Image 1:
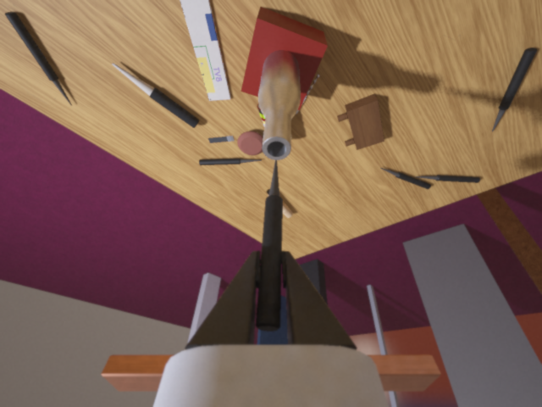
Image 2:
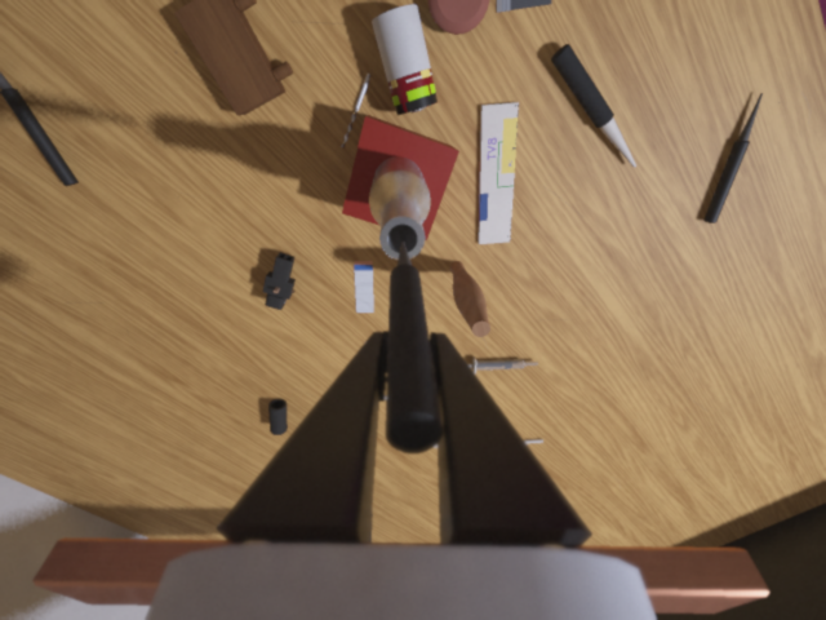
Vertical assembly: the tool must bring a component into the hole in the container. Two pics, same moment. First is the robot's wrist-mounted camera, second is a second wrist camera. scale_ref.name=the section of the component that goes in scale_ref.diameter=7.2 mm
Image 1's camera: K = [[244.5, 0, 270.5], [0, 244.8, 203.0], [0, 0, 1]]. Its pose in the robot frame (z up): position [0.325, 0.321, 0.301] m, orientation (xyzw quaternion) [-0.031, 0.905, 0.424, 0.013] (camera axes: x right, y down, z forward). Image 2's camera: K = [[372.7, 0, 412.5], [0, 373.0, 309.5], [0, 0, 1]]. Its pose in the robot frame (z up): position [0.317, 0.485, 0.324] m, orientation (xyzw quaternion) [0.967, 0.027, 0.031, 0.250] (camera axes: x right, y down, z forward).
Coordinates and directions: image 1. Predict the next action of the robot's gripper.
It's lined up and straight, so slide it straight in.
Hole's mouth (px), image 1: (276,149)
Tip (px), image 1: (276,160)
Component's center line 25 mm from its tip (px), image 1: (274,186)
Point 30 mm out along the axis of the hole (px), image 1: (274,178)
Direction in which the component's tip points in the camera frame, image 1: [0.05, -0.77, 0.64]
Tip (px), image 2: (402,243)
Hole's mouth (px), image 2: (402,239)
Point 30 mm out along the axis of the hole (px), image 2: (404,263)
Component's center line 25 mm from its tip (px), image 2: (404,265)
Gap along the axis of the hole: 10.6 mm
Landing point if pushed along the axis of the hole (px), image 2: (402,235)
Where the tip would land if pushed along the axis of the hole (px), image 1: (276,151)
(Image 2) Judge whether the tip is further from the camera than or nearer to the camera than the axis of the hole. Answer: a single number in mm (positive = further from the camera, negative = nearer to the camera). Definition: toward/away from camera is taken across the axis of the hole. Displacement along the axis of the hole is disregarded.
-1.6
